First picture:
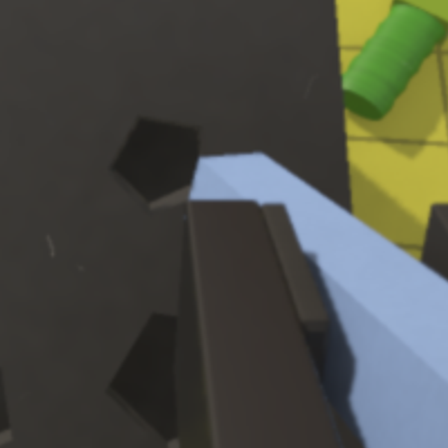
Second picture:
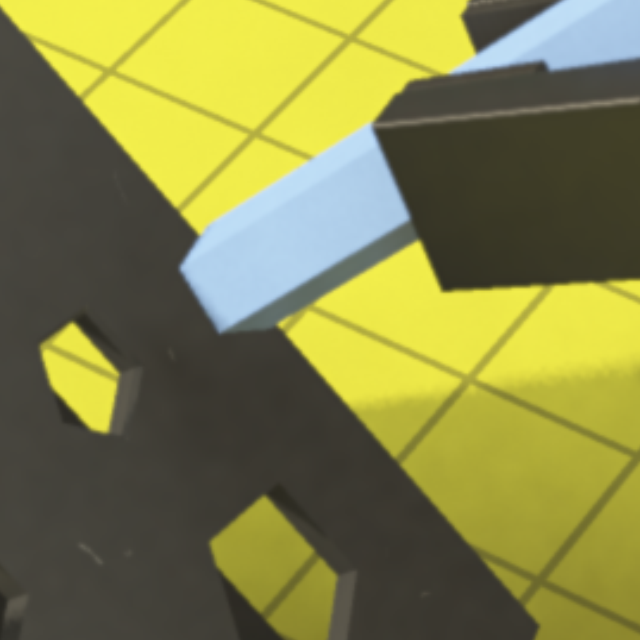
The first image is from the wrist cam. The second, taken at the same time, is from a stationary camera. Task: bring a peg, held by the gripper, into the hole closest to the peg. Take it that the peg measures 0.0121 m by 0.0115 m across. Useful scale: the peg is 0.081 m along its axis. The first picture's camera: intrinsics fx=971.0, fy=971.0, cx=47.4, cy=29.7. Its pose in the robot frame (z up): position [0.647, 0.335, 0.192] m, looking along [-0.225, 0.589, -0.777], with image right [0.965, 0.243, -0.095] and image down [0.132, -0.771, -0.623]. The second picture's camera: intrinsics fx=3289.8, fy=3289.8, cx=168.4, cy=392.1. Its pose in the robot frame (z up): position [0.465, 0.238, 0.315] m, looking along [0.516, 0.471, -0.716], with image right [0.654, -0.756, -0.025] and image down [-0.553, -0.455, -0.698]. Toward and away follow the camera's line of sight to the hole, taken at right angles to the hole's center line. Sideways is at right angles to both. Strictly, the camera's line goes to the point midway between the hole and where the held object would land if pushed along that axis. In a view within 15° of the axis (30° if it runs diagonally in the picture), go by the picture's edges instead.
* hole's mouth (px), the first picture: [161, 164]
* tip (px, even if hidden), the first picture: [231, 196]
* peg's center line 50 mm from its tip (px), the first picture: [419, 374]
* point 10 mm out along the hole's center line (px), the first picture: [171, 189]
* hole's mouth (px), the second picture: [93, 375]
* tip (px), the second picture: [223, 286]
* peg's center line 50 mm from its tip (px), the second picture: [590, 61]
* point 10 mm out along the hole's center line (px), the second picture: [160, 348]
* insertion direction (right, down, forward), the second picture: [-0.69, 0.26, 0.67]
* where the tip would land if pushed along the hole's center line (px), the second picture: [114, 330]
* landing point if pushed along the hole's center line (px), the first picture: [208, 155]
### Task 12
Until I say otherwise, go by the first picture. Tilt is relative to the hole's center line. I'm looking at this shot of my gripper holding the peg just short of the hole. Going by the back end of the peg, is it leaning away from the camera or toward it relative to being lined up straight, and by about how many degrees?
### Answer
Toward the camera, 4°
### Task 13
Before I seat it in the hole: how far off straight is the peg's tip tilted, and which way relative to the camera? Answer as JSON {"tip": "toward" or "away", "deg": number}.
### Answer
{"tip": "away", "deg": 4}
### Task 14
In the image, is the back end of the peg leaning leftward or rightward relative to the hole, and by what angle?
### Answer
Rightward, 6°
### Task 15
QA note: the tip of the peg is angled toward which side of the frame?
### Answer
Left
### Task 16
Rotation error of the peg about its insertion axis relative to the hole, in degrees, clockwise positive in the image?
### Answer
-14
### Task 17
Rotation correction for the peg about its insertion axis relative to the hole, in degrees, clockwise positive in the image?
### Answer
+14
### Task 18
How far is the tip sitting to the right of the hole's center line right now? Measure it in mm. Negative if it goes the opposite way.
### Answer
6.3
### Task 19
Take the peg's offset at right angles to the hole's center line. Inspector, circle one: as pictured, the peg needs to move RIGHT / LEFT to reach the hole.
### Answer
Left
